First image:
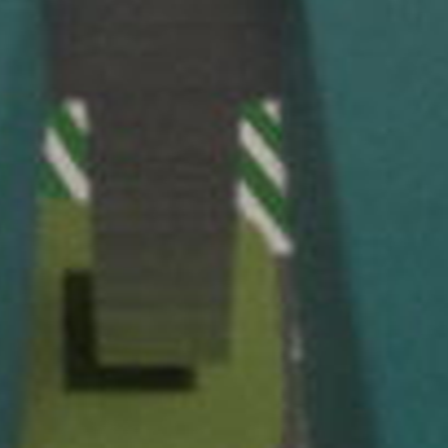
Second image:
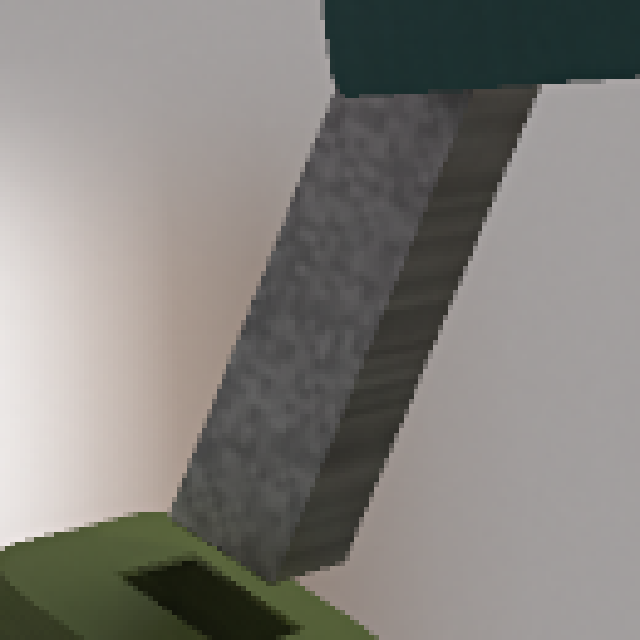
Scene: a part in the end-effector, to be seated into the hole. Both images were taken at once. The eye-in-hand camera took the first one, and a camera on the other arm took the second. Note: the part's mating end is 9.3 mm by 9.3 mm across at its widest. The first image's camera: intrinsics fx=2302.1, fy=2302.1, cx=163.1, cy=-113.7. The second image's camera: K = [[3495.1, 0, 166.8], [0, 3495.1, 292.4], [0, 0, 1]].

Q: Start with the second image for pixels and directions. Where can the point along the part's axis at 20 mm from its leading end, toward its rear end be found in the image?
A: (359, 284)

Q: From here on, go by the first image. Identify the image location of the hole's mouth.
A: (127, 328)

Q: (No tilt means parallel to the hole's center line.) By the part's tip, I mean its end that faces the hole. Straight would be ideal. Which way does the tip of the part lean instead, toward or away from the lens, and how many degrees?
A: Toward the lens, 2.0°

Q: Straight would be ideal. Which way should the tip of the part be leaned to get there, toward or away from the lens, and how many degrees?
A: Away from the lens, 2.0°

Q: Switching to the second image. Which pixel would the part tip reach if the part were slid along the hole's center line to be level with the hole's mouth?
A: (230, 597)

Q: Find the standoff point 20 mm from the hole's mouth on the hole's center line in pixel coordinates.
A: (326, 349)

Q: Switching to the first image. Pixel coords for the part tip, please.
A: (163, 305)

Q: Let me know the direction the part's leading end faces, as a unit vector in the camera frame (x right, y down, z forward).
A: [0.00, 0.58, 0.81]

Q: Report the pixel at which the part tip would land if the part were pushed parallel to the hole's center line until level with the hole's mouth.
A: (161, 329)

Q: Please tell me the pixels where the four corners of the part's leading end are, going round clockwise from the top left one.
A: (100, 247), (227, 247), (229, 365), (98, 365)

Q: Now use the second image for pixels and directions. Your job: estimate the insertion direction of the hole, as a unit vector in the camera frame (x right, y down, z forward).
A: [-0.38, 0.87, 0.32]

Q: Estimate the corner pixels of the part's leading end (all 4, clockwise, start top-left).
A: (167, 519), (240, 500), (343, 565), (272, 587)

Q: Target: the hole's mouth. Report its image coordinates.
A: (211, 602)

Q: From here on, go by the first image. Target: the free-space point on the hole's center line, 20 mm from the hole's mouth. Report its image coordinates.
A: (133, 210)

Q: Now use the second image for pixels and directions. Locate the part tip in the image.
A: (255, 542)

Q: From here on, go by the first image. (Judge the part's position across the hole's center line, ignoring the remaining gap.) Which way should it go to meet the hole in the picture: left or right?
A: Left

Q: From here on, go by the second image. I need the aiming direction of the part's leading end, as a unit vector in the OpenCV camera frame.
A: [-0.34, 0.88, 0.33]

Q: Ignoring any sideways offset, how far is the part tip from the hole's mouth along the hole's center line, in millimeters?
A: 4.5 mm

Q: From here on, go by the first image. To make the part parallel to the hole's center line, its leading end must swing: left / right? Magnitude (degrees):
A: 2.0° left

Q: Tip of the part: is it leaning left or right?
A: Right.

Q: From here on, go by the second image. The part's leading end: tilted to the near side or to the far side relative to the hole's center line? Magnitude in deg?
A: 0.8° to the far side
